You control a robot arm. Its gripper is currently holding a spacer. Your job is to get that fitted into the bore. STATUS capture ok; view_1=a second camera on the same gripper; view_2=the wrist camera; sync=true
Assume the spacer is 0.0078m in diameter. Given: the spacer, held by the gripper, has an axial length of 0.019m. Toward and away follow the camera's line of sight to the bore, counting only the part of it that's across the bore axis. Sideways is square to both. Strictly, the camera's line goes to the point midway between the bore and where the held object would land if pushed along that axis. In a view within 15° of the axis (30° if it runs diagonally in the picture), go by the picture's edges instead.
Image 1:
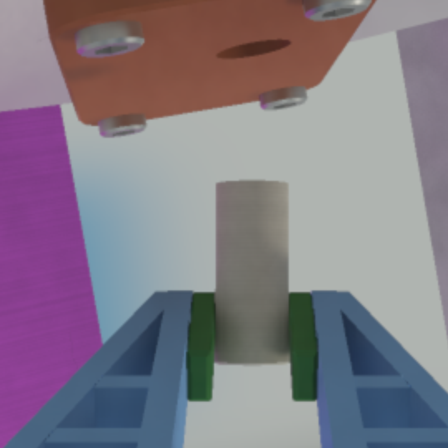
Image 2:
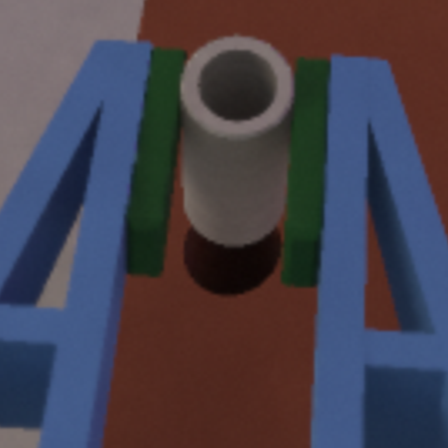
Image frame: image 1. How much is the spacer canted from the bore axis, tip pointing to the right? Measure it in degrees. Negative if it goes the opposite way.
+10.2

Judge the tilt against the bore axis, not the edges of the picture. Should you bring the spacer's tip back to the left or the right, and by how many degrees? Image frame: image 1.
The left, 10.2°

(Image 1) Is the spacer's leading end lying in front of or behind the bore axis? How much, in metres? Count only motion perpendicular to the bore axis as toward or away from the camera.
0.0020 m in front

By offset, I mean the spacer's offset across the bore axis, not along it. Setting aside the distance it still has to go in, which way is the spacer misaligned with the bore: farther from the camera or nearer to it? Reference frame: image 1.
Nearer

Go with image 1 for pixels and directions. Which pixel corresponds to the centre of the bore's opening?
x=253, y=49

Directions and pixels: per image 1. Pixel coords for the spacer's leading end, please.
x=252, y=183

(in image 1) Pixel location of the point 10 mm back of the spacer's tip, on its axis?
x=252, y=277

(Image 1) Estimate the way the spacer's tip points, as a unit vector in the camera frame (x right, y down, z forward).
[0.00, -1.00, 0.07]

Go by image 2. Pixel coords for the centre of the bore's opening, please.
x=232, y=247

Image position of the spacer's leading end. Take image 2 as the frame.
x=234, y=197

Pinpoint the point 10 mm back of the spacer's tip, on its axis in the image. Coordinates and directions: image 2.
x=236, y=141

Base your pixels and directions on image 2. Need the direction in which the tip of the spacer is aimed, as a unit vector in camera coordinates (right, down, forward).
[-0.05, 0.58, 0.81]

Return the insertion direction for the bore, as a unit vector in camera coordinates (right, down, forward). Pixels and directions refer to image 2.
[0.13, 0.58, 0.80]

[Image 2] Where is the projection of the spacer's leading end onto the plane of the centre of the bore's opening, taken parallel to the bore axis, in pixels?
x=263, y=269

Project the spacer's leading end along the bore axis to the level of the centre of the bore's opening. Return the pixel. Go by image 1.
x=228, y=50

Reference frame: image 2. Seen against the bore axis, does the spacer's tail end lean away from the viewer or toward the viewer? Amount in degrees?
4.6 degrees toward

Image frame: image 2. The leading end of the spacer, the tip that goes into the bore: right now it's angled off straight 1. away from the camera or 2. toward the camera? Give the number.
1
